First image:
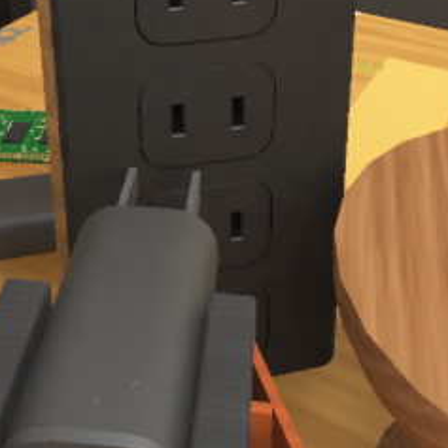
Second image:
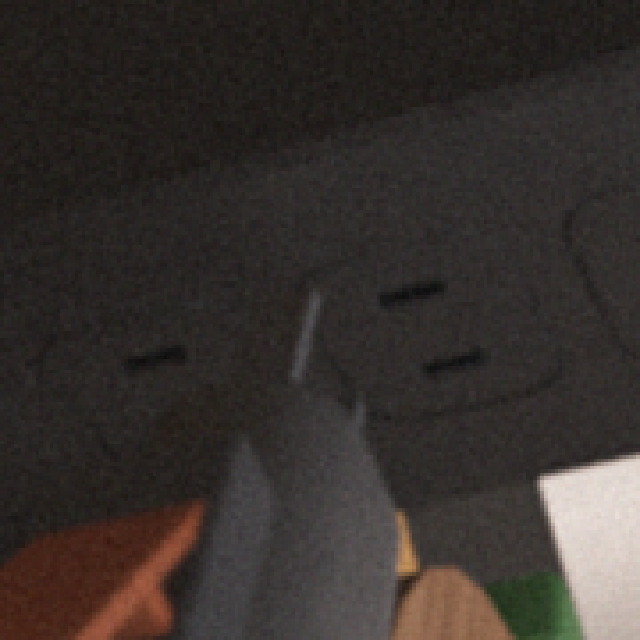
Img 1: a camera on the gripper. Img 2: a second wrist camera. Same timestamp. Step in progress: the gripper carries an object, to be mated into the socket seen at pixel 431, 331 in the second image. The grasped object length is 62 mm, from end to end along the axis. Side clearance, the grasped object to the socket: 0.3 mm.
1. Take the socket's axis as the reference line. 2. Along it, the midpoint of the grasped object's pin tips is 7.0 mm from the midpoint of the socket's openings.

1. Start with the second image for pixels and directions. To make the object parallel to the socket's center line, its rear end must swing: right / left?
right
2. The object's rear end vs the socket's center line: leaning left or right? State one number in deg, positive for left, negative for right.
7
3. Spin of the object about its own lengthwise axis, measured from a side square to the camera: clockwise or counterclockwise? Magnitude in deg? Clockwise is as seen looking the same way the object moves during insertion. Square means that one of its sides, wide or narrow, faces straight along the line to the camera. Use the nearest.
counterclockwise, 32 deg
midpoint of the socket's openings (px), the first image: [208, 116]
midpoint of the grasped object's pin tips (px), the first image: [165, 181]
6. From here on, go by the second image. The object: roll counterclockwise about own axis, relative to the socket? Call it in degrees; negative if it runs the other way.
0
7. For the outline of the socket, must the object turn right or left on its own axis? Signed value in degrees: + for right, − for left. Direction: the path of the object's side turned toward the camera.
0
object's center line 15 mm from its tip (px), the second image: [284, 460]
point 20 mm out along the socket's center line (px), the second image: [441, 511]
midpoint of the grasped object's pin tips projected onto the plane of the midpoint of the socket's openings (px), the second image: [310, 294]
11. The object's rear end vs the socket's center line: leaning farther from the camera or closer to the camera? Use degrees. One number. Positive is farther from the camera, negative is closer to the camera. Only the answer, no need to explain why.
-17
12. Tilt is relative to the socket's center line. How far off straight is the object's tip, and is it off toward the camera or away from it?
17°, away from the camera
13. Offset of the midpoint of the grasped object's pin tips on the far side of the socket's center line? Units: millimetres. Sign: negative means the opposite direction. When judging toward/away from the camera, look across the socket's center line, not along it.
-6.6
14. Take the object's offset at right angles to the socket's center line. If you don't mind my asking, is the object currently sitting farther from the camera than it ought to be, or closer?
closer
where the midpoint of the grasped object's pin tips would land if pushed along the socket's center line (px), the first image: [159, 161]
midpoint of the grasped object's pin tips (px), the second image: [309, 353]
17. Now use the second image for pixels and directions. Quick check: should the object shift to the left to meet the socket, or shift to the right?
It should shift to the right.
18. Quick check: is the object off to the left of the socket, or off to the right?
It's off to the left.
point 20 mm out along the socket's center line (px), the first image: [233, 173]
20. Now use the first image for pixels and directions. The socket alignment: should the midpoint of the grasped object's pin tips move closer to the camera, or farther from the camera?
closer
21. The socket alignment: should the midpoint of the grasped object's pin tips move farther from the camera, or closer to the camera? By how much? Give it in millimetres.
closer, 5.9 mm
